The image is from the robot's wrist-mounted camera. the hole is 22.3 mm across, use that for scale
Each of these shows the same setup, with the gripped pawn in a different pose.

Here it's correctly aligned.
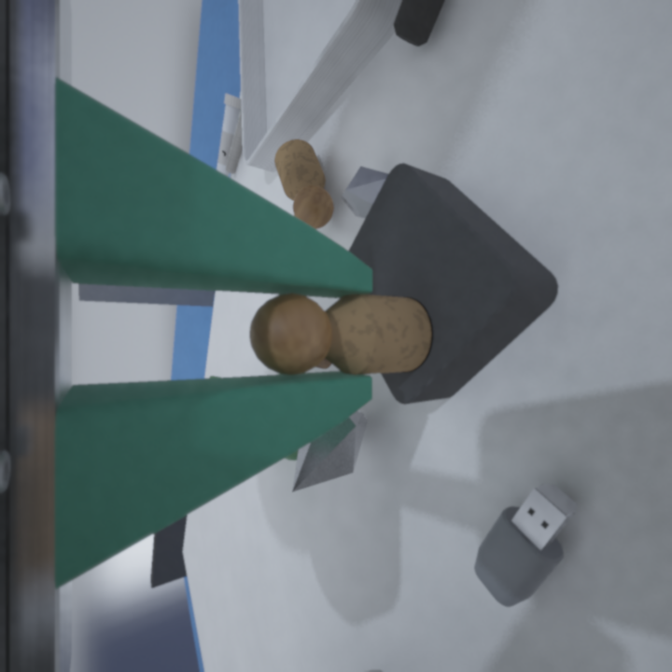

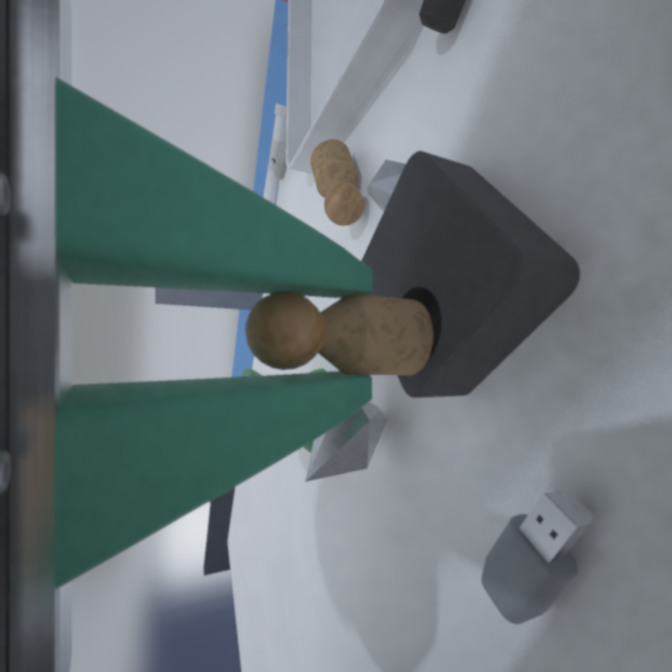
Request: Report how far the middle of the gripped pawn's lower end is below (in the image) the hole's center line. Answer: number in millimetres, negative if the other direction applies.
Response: 4

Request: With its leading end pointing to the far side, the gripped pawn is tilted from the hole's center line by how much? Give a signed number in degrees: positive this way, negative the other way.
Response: 0

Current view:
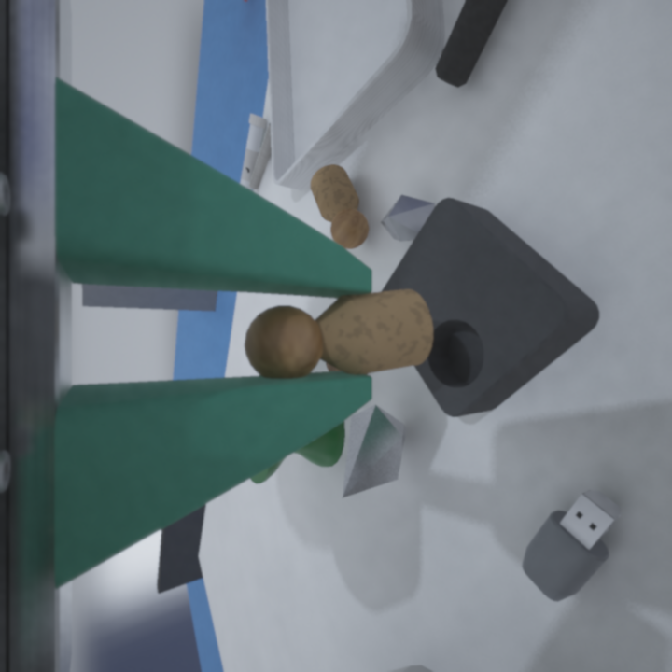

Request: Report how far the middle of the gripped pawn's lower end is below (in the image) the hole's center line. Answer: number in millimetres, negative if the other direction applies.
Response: -8

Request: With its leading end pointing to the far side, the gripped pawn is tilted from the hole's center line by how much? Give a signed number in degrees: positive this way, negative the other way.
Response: -13

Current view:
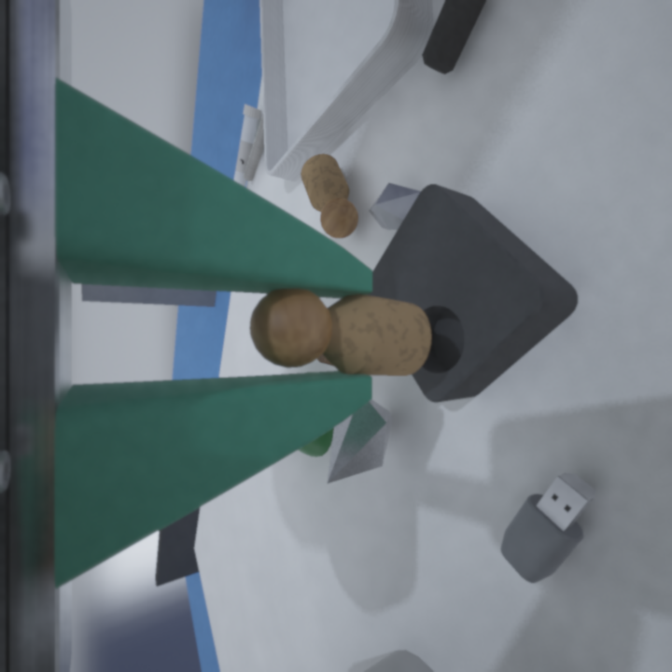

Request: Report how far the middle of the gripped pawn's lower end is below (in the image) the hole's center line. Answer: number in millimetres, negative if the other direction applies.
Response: 0

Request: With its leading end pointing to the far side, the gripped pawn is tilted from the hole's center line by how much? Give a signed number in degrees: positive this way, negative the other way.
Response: 0

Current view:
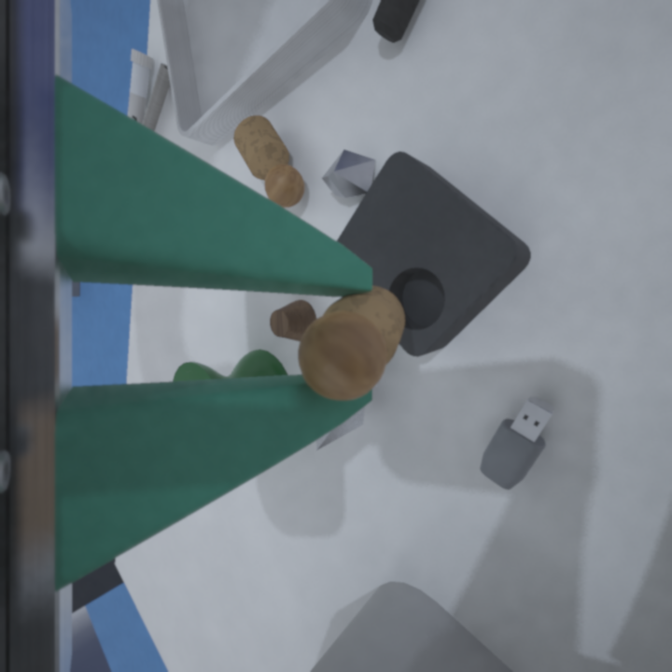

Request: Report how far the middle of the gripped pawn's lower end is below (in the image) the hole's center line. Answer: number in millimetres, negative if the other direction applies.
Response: 5

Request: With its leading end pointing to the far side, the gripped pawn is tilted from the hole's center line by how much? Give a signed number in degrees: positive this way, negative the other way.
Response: 23

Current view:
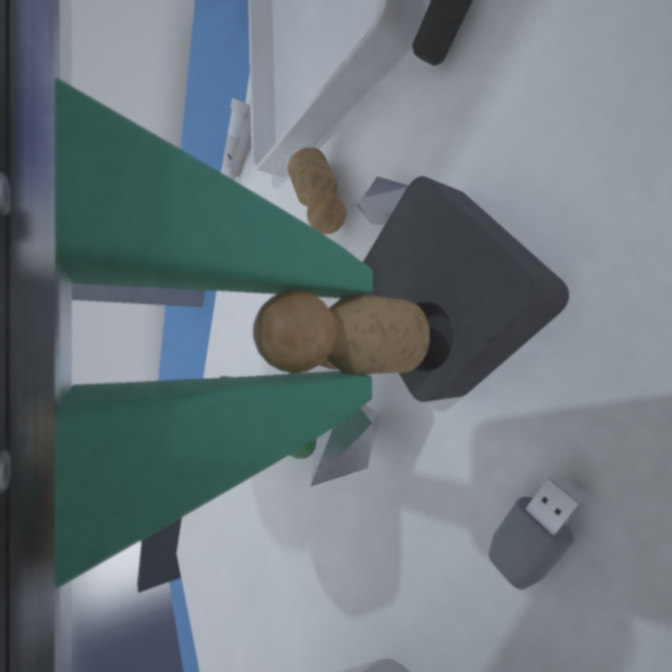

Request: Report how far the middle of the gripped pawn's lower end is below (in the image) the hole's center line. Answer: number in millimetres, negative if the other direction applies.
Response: 0

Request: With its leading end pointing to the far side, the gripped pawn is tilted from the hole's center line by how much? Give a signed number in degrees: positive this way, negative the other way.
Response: 3

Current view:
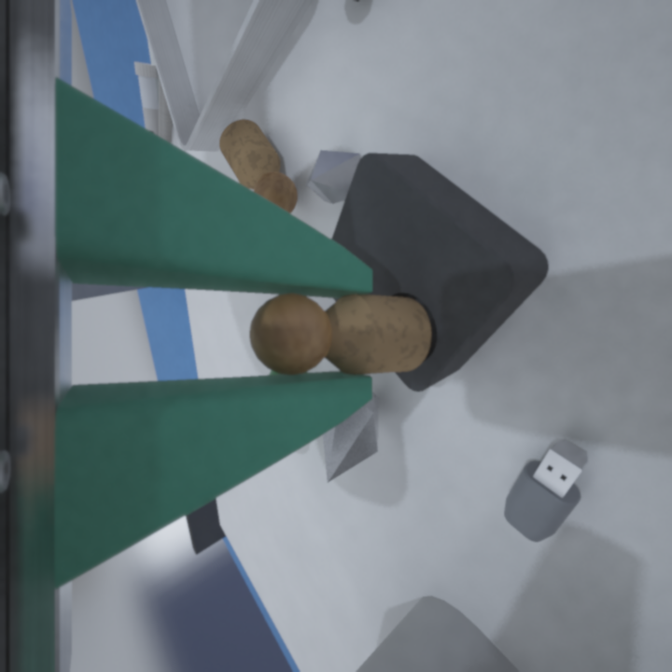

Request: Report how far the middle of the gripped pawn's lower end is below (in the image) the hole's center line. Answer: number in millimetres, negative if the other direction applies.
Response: 1

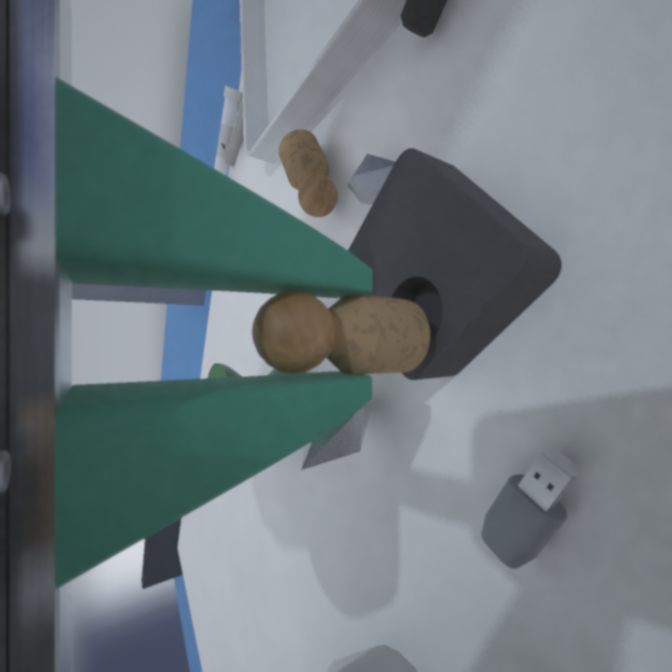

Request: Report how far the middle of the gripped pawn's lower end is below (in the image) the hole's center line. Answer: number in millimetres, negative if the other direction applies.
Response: 7

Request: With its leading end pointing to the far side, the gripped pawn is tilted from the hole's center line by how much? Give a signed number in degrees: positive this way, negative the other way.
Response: 2
